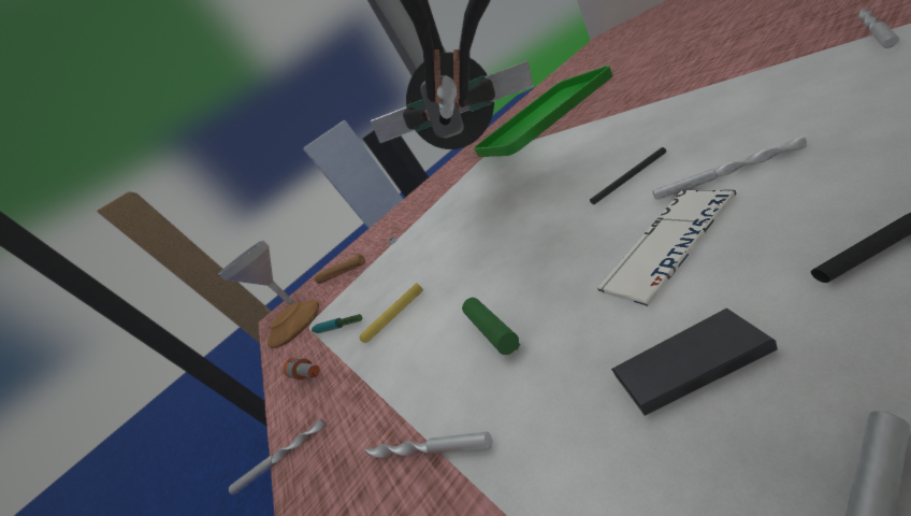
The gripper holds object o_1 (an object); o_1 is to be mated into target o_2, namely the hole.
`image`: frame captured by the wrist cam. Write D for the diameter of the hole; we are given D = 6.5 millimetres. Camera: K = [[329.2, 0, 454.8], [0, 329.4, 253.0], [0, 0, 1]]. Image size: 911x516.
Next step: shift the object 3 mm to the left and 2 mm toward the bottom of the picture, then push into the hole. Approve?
No. Swing the object's tail end 6° to the left, pivoting on its leading end. Then make that move, and push it straight in.
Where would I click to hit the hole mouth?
x=445, y=118
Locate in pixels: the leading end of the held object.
x=446, y=111
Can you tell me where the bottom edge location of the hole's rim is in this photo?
x=445, y=125
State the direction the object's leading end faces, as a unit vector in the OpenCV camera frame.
[-0.03, -0.31, 0.95]
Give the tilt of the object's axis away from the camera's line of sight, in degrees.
5°
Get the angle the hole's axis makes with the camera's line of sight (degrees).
7°
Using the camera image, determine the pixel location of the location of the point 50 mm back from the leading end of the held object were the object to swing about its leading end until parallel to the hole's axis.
x=432, y=97
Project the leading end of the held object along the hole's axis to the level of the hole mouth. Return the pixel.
x=450, y=115
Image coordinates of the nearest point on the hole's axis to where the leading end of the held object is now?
x=441, y=115
